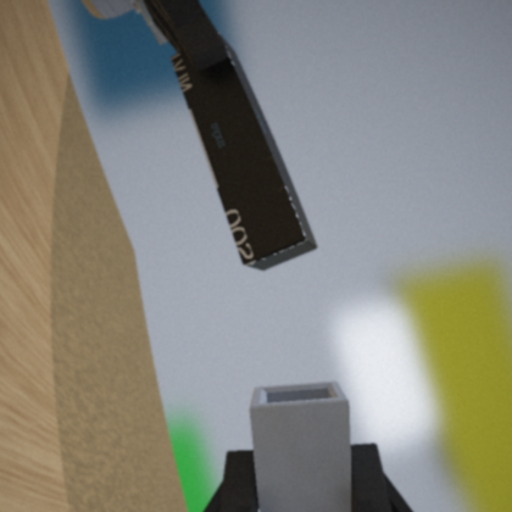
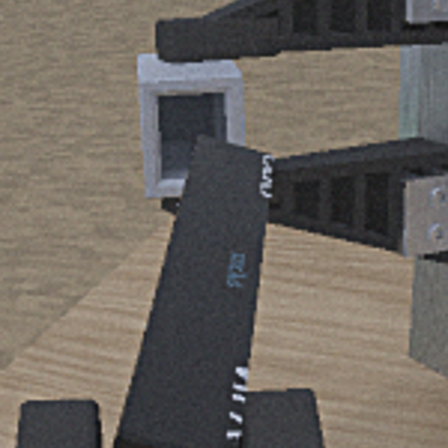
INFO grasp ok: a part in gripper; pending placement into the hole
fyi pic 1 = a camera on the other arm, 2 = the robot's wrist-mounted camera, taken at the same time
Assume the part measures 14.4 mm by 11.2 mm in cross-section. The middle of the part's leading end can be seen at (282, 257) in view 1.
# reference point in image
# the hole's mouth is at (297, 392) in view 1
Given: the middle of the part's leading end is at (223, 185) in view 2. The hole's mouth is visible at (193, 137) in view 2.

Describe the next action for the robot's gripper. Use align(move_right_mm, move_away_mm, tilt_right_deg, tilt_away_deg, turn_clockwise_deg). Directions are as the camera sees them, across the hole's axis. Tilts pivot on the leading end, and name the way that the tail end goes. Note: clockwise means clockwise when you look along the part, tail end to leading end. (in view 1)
align(1.0, 2.7, 14, -10, -17)
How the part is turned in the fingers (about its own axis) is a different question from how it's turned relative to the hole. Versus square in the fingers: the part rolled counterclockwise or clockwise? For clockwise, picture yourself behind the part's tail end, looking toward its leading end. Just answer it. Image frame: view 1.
Clockwise
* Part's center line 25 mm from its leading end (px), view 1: (246, 161)
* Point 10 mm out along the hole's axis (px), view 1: (294, 349)
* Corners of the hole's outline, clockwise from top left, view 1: (266, 388), (327, 384), (333, 396), (264, 401)
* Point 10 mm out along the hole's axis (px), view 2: (196, 149)
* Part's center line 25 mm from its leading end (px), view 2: (205, 280)
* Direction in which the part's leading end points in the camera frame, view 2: [0.24, -0.48, 0.84]
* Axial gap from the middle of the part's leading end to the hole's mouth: 30.8 mm
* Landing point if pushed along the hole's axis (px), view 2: (209, 142)
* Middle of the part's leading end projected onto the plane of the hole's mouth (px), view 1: (293, 395)
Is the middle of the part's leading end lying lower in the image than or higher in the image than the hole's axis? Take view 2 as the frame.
Lower
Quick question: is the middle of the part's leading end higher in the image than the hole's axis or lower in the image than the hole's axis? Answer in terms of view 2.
Lower
